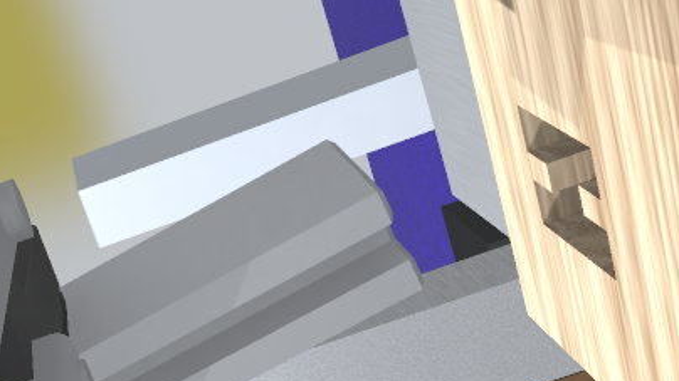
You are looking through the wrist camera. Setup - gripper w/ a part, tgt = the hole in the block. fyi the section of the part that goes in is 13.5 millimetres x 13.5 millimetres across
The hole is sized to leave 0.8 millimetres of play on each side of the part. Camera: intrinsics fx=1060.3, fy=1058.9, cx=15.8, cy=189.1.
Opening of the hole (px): (564, 189)
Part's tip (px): (378, 209)
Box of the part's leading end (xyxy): [336, 143, 422, 278]
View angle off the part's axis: 81°
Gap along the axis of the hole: 18.1 mm
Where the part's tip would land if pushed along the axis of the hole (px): (543, 151)
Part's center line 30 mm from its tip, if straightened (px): (116, 300)
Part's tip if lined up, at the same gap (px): (396, 247)
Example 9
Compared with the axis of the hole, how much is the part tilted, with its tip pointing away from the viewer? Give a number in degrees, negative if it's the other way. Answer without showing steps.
-3
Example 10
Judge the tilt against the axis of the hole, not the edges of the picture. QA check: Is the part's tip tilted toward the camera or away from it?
The tip is tilted 3° toward the camera.
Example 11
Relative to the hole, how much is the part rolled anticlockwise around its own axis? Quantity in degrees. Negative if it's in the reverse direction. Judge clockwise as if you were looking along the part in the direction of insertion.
-7
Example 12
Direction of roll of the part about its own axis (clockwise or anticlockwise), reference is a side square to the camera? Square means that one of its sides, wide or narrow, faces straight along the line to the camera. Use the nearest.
Clockwise
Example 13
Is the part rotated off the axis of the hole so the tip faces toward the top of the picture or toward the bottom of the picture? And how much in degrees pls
Up, 9°
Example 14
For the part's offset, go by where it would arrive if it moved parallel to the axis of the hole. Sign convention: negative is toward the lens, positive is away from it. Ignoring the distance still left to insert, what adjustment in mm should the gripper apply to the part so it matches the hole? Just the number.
-1.3
